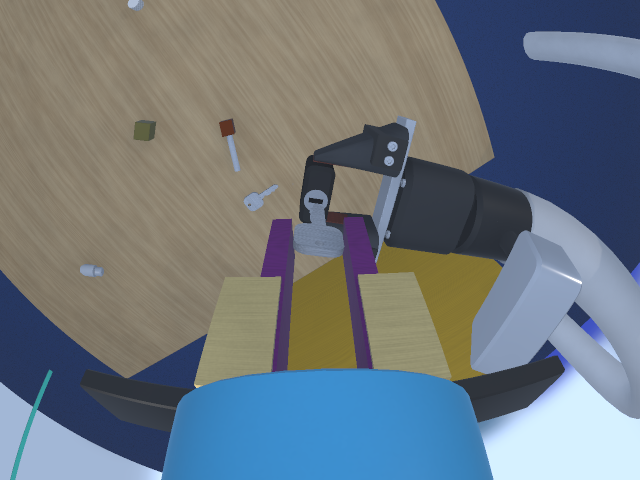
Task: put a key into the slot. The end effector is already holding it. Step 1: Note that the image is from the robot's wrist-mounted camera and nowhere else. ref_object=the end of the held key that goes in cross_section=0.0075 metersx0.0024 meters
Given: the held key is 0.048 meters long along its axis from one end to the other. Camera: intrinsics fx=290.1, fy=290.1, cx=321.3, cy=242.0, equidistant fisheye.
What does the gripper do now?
It's lined up and straight, so guide it straight in.
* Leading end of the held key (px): (316, 205)
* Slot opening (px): (315, 200)
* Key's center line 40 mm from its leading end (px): (318, 243)
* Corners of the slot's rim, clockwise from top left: (309, 197), (323, 199), (322, 204), (308, 202)
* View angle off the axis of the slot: 22°
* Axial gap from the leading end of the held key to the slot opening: 6.8 mm
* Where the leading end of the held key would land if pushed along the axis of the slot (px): (316, 201)
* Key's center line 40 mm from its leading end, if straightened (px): (318, 243)
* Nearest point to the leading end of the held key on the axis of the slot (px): (316, 205)
